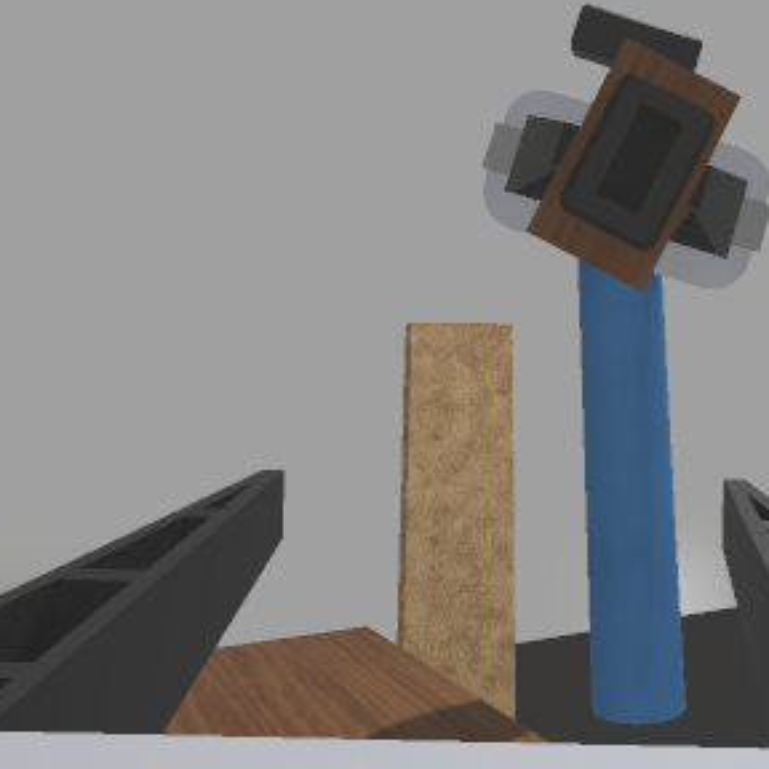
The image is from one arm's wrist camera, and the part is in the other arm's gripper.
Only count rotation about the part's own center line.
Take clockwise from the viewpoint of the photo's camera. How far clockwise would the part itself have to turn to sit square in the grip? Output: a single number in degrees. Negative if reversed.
-10

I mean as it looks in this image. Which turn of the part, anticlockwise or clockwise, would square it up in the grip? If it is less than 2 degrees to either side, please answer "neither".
anticlockwise

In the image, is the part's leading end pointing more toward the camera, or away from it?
toward
